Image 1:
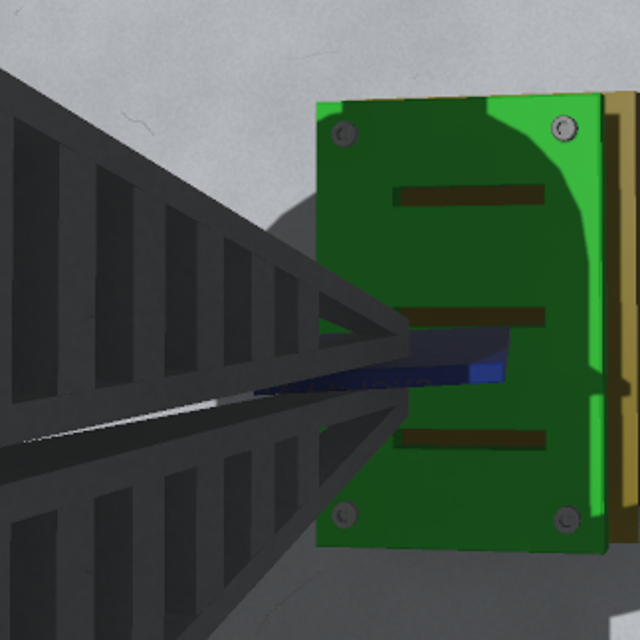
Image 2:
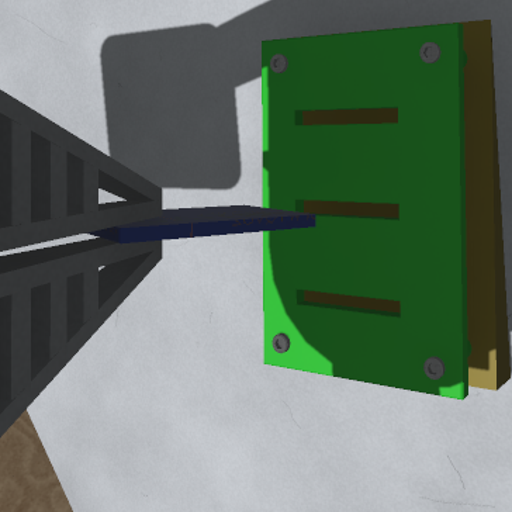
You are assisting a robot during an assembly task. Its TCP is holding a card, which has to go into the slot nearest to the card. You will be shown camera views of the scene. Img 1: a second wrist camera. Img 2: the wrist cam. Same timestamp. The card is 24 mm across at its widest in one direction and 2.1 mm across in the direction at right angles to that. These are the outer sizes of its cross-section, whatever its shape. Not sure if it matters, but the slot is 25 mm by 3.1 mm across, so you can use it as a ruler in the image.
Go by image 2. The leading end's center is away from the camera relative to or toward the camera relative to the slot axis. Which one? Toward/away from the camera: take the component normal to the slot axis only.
Away
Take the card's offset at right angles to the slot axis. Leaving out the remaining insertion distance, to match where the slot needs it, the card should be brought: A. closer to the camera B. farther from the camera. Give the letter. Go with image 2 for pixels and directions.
A
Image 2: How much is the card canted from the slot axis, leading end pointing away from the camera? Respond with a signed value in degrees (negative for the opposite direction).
-20
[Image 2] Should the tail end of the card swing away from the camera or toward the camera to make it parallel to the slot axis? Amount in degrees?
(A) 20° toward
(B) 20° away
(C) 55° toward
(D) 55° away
A
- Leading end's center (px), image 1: (418, 337)
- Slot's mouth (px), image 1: (467, 317)
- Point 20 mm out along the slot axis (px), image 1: (404, 329)
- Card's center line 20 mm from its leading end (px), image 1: (398, 360)
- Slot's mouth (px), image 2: (344, 209)
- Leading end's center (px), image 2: (278, 215)
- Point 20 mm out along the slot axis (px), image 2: (285, 221)
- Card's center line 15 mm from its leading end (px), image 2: (199, 220)
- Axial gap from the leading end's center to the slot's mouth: 19.6 mm
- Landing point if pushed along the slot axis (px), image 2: (337, 203)
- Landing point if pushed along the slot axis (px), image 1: (478, 324)
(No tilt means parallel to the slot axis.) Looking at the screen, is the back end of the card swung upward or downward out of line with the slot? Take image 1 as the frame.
downward
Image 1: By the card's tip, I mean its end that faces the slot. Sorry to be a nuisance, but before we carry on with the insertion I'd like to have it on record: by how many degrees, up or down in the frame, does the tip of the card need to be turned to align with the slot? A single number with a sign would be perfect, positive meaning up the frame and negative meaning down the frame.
-6°
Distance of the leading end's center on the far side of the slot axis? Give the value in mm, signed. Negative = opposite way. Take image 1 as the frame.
-1.6
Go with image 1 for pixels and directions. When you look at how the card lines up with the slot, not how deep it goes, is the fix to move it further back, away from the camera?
Yes
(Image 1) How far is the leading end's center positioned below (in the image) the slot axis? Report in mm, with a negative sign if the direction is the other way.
1.4
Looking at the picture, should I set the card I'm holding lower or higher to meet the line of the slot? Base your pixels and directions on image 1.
higher
